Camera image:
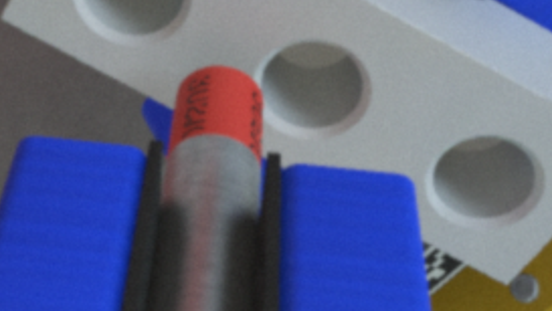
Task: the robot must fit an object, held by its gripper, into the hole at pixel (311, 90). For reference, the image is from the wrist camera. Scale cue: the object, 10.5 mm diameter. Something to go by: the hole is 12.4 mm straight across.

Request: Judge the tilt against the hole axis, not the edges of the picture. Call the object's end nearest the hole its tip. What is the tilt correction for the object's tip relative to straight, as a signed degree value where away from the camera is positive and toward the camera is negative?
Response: +5°
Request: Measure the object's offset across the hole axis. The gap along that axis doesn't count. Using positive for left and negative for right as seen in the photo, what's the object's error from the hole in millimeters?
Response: +10.9 mm
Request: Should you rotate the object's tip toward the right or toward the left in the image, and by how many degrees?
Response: Toward the right, 2°
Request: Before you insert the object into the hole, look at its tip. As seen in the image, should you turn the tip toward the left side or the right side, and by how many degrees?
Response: The right side, 2 degrees
